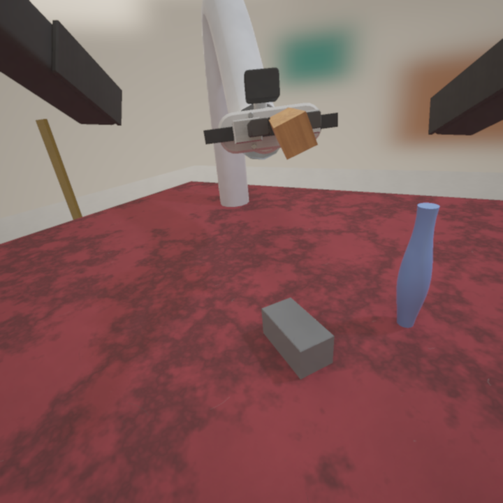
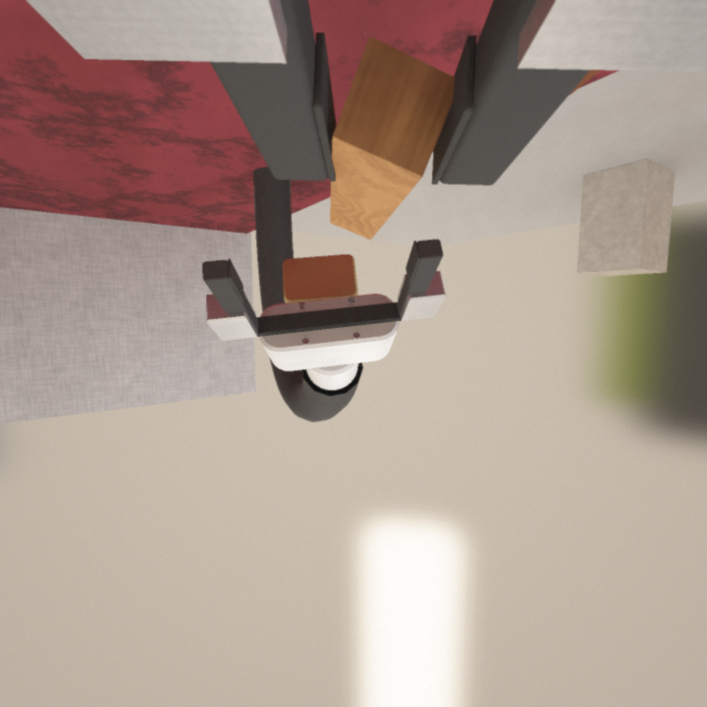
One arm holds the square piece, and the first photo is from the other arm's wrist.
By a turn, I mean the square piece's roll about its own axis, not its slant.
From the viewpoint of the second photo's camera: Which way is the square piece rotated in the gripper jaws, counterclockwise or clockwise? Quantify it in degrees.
clockwise, 20 degrees

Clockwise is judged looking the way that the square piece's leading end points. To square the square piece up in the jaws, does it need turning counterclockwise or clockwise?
counterclockwise

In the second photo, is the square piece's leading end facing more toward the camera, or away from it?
away

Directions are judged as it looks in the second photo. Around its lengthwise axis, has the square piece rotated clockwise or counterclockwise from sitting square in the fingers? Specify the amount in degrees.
clockwise, 20 degrees
